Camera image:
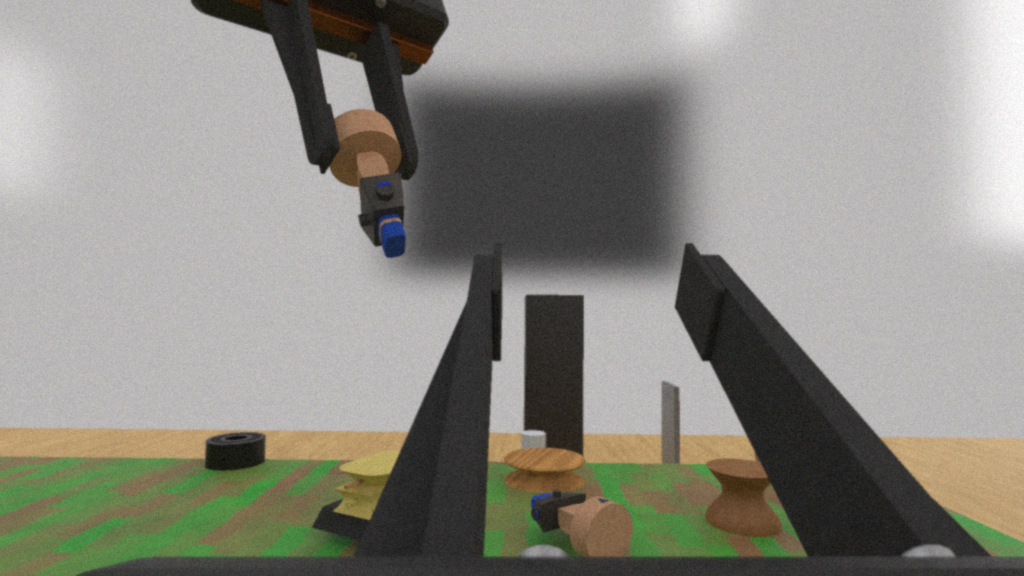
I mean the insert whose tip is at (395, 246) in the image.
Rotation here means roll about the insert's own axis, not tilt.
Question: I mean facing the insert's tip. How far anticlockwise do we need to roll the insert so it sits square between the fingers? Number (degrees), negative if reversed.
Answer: -24
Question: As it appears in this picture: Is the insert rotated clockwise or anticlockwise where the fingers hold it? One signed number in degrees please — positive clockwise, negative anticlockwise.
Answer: -24
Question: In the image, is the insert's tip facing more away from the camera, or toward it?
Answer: Toward
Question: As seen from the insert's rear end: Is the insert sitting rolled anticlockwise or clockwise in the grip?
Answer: Clockwise
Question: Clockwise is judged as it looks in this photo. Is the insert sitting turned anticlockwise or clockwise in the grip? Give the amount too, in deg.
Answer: 24° anticlockwise
